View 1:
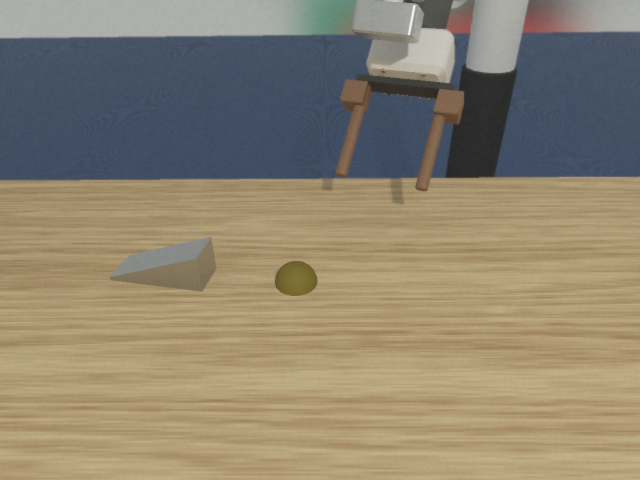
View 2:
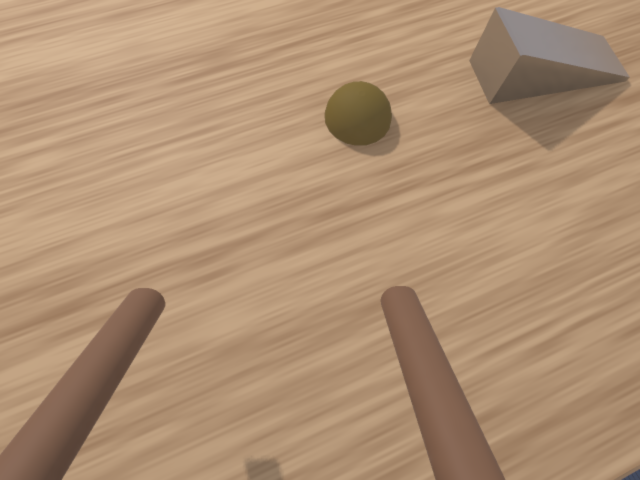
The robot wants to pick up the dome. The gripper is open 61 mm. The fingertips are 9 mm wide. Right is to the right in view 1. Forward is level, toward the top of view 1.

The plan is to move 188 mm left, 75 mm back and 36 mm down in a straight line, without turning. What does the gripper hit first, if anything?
The steel wedge
